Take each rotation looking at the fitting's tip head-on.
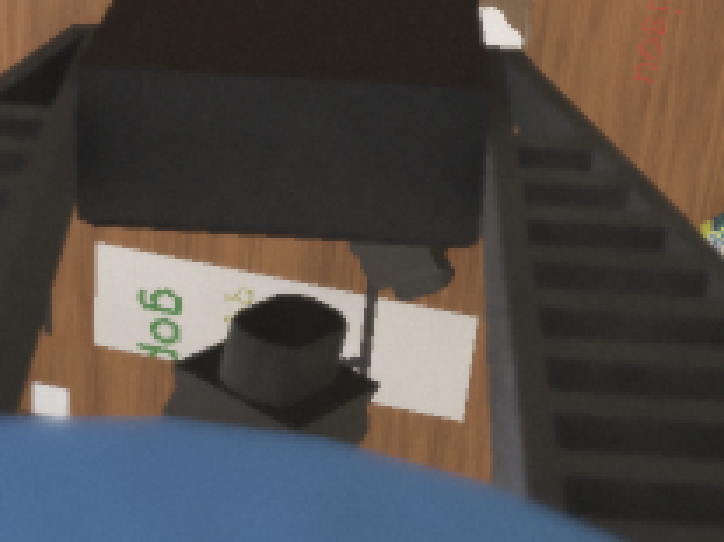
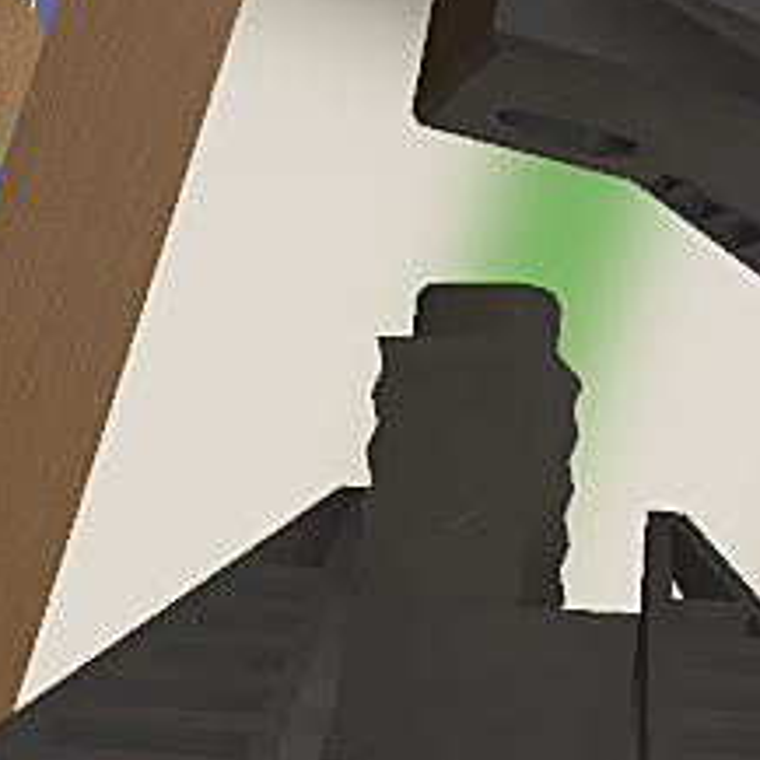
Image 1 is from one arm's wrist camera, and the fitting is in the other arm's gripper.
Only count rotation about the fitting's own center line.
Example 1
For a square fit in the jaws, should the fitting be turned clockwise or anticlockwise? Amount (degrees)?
Anticlockwise, 13.6°
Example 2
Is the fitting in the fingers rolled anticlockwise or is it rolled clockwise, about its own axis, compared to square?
Clockwise
